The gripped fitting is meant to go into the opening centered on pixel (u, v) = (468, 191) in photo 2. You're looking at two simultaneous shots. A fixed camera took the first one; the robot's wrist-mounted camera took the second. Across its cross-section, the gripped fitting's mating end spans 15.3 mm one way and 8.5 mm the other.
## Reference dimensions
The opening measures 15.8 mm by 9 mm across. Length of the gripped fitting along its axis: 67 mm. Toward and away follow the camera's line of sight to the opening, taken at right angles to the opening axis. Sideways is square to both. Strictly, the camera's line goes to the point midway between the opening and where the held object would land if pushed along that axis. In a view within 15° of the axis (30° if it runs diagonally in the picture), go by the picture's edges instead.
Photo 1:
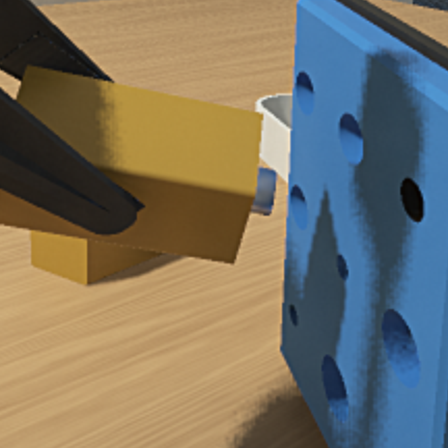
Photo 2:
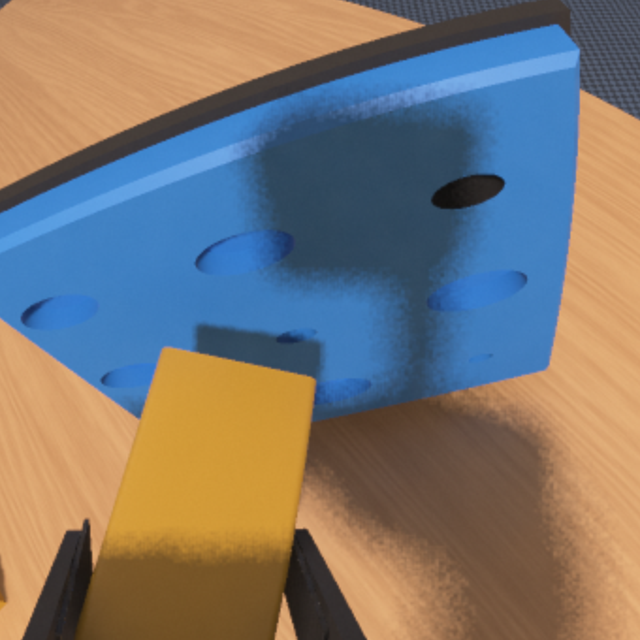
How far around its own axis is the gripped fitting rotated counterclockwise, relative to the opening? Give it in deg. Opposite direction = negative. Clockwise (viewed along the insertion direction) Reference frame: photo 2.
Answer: -28
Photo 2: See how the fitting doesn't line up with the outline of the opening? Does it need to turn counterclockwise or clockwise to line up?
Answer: counterclockwise
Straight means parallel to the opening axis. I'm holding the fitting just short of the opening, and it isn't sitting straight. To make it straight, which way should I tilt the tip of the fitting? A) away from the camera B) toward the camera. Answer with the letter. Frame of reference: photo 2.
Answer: B
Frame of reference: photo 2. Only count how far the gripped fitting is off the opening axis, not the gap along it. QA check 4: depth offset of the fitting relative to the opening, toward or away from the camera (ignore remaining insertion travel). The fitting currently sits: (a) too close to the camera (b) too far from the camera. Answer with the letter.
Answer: b
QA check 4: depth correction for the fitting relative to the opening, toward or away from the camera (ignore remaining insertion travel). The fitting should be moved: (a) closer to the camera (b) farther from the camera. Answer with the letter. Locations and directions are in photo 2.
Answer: a
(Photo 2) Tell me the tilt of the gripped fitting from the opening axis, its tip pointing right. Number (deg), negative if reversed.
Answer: 11
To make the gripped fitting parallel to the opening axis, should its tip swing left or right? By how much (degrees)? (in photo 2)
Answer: Left, 11 degrees
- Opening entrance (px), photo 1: (412, 199)
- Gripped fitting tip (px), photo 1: (272, 192)
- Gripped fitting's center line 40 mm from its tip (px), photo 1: (119, 163)
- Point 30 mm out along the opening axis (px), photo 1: (278, 205)
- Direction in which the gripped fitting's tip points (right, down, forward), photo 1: [0.95, 0.20, 0.25]
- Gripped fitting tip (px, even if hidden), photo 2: (237, 373)
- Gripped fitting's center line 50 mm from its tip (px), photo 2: (186, 596)
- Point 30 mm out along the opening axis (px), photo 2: (517, 320)
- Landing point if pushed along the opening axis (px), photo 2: (233, 308)
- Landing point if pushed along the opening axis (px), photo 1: (336, 190)
